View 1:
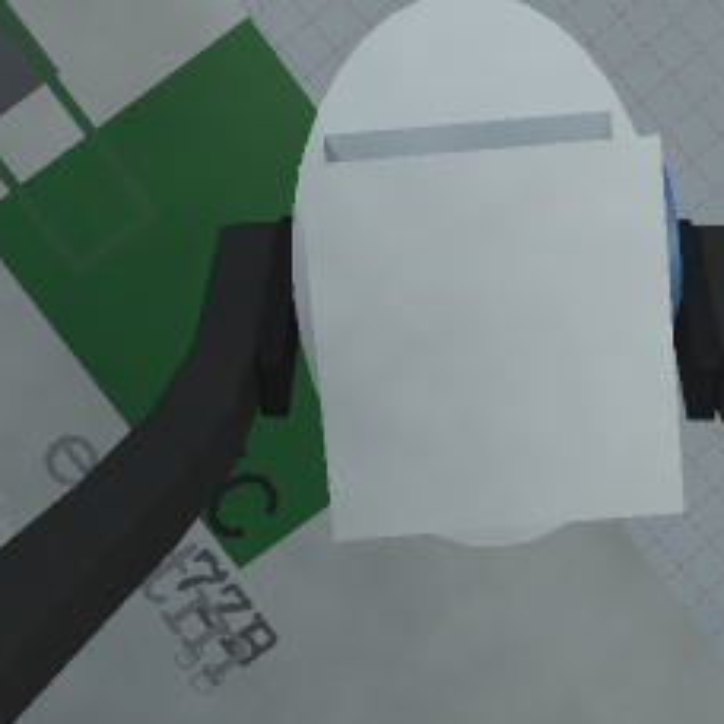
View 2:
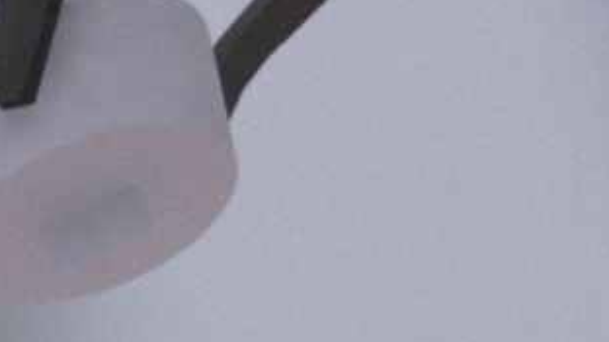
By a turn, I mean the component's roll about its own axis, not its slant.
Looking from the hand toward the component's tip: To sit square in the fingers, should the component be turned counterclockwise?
no
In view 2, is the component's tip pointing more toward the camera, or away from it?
toward
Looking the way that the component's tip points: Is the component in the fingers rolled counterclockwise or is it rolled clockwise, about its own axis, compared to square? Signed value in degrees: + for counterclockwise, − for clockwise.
5
